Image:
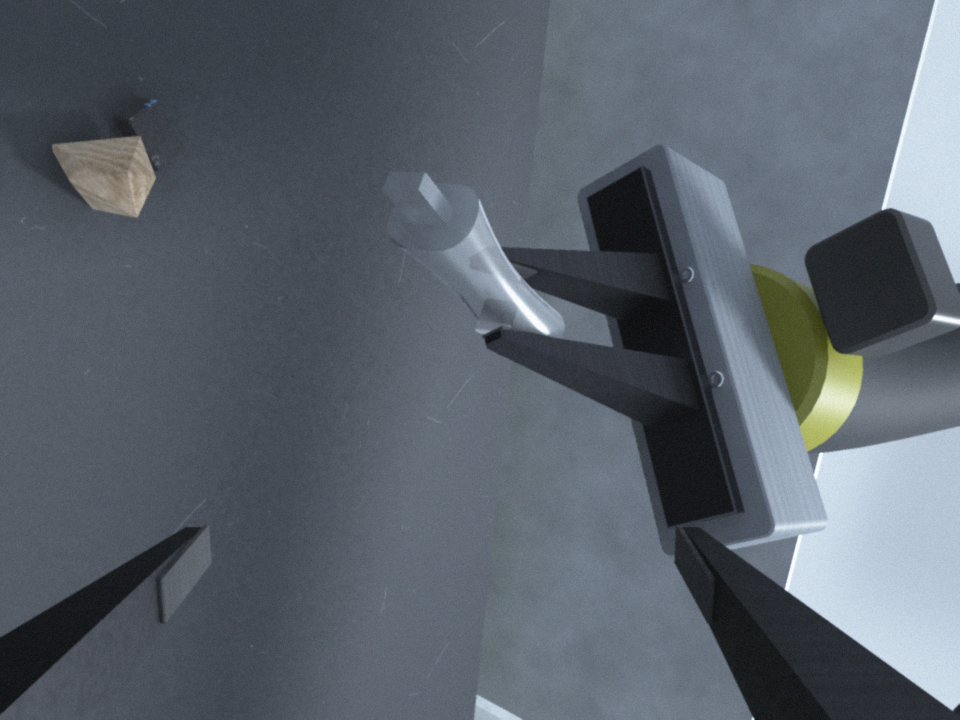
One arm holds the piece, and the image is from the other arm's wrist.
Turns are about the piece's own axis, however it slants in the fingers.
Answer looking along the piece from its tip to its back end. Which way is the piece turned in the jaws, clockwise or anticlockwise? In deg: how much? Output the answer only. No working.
Clockwise, 26.0 degrees

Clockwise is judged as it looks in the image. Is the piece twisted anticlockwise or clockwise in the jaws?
Clockwise

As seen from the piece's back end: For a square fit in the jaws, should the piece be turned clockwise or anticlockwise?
Clockwise
